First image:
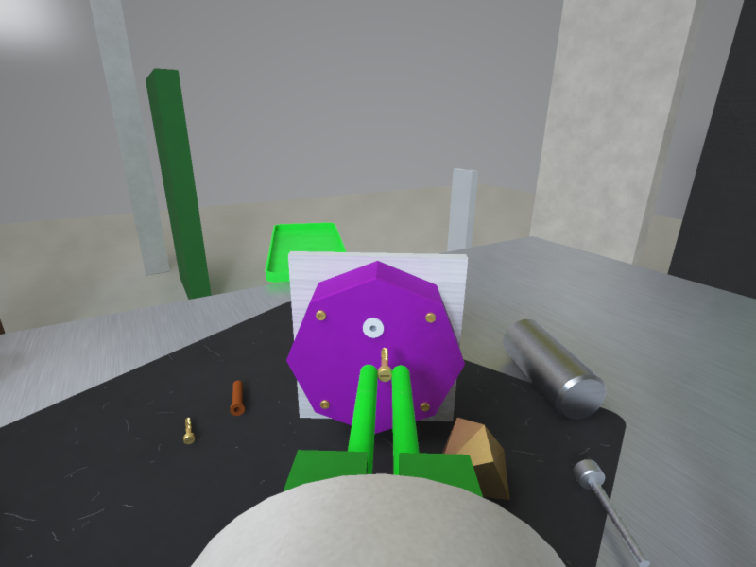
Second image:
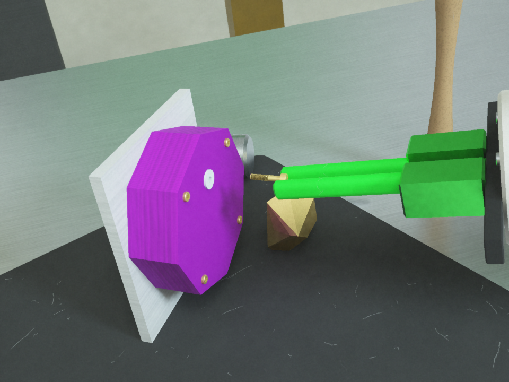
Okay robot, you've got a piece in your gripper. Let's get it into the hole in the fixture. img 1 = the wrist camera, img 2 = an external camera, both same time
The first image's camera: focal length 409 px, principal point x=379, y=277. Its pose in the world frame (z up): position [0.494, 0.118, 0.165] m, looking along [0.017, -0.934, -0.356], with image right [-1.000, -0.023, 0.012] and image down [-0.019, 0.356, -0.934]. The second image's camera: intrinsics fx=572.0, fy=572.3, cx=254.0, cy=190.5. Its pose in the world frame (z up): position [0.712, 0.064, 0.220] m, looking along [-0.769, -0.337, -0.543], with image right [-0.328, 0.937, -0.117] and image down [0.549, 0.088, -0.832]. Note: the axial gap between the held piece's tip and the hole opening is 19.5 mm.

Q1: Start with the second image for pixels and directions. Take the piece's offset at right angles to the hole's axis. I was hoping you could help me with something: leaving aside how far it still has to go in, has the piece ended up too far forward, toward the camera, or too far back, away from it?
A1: back
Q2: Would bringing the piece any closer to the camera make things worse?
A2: No
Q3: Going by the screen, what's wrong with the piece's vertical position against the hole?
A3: It's high
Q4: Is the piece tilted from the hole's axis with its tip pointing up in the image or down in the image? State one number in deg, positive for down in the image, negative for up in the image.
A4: 0
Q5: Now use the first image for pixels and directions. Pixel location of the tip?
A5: x=384, y=350
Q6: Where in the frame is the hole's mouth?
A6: x=373, y=328
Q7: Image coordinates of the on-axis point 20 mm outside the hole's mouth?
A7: x=371, y=350
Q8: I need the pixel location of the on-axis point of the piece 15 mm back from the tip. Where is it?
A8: x=384, y=371
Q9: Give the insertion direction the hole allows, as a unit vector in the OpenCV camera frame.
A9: [0.02, -0.36, 0.93]
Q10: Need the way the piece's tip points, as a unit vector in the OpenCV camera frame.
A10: [0.01, -0.37, 0.93]
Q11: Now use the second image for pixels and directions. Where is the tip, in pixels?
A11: x=251, y=176
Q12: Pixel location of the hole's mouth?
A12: x=210, y=179
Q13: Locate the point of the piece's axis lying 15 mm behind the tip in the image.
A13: x=280, y=179
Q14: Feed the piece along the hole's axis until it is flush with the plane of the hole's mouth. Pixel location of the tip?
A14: x=214, y=173
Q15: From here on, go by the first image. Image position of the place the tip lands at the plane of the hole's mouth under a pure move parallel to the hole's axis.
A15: x=385, y=328
